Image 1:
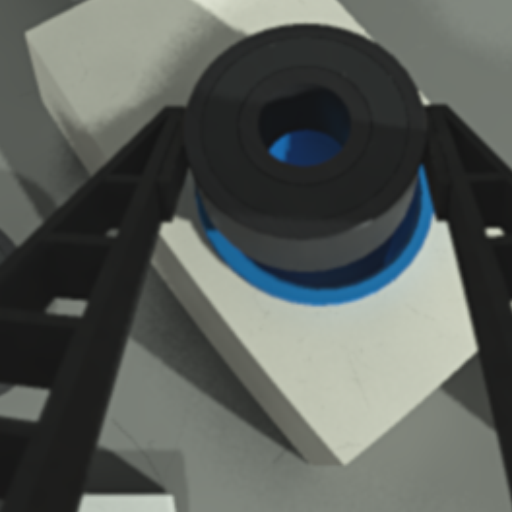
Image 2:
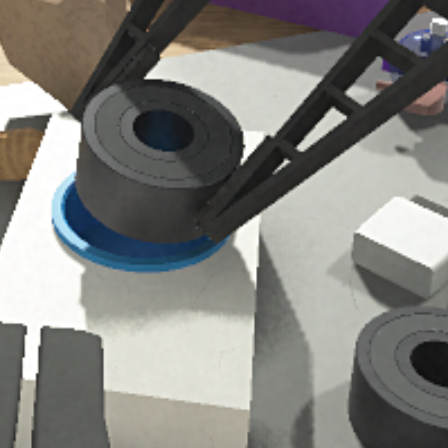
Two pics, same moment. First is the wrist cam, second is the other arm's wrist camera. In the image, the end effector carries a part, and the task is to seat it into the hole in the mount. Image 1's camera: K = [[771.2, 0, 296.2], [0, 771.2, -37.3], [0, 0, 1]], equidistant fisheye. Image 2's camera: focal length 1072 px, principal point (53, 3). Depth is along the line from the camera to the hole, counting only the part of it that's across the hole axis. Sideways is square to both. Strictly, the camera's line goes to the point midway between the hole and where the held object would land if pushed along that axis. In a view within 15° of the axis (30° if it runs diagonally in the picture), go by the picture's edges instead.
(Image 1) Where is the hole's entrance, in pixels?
(318, 185)
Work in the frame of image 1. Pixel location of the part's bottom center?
(306, 167)
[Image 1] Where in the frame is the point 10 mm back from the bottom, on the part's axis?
(305, 145)
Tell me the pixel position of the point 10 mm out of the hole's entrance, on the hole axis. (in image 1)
(328, 167)
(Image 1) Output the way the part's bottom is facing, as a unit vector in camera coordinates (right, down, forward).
[0.03, 0.62, 0.78]
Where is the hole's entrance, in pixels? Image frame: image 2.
(141, 205)
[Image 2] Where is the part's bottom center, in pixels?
(153, 183)
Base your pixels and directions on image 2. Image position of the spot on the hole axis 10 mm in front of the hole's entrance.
(142, 175)
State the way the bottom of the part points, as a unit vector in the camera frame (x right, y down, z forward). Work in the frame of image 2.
[-0.09, 0.82, 0.57]
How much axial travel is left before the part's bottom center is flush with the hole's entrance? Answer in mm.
9 mm
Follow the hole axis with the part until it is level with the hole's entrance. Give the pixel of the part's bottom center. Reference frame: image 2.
(152, 212)
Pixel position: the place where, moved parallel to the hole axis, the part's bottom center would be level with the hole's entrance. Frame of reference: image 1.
(298, 184)
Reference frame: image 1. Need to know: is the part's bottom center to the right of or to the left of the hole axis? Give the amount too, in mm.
4 mm left
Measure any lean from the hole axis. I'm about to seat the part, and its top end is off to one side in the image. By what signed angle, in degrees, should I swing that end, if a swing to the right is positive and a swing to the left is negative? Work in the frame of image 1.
11°
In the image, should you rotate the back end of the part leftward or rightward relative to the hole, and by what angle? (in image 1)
Rightward, 11°
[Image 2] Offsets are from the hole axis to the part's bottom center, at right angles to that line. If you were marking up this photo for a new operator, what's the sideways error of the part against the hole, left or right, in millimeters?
Right, 3 mm
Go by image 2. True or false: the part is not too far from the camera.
True
